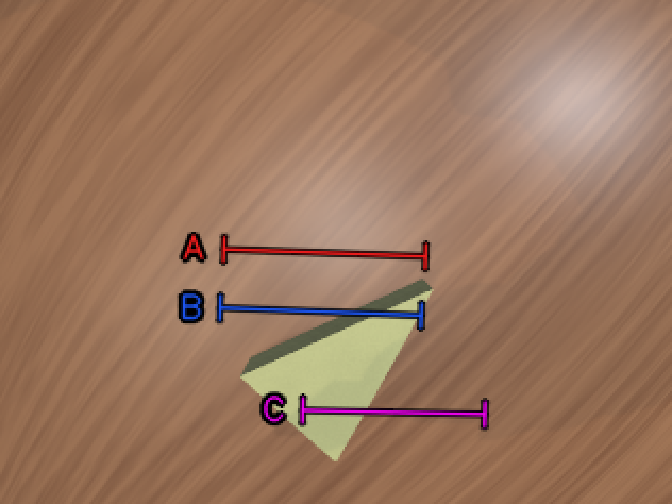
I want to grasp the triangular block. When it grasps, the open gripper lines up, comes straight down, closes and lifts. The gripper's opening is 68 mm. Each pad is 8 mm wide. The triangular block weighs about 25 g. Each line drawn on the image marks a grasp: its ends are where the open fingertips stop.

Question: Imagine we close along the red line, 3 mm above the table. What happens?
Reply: The fingers miss it, and close on air.
